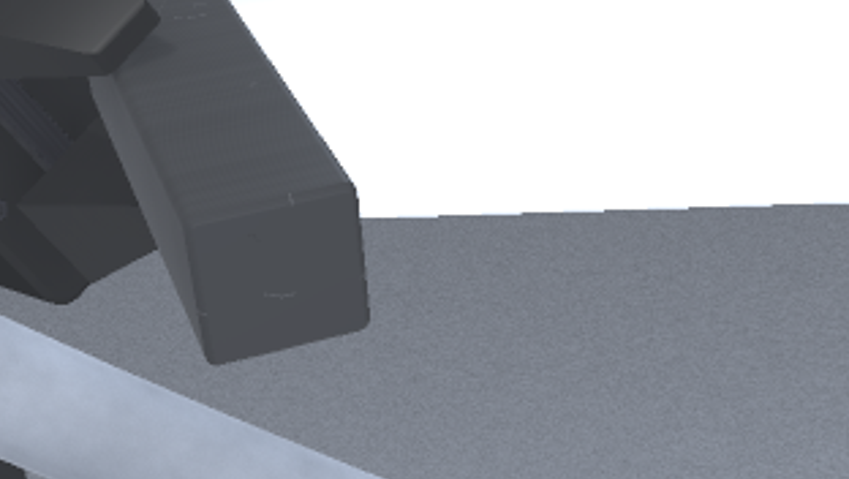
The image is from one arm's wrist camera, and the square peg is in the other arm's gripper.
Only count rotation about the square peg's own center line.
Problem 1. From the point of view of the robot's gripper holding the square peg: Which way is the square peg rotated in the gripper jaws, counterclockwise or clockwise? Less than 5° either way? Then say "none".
counterclockwise

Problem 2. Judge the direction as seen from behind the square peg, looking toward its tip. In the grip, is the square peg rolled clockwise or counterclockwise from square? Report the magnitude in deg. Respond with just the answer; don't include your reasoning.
counterclockwise, 28.4°

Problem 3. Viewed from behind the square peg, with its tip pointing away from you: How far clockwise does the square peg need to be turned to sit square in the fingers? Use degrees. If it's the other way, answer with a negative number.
28.4

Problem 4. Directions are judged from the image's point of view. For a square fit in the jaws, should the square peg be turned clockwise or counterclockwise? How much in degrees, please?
counterclockwise, 28.4°
